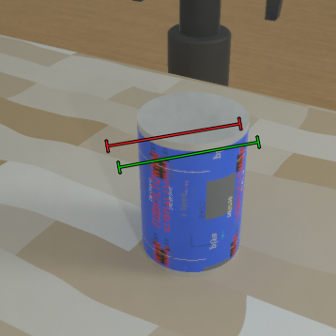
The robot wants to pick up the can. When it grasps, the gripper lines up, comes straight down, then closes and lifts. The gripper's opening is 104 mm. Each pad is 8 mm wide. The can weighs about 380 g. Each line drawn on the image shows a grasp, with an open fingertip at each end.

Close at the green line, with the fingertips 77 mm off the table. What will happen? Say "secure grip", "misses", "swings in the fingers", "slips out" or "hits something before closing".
secure grip
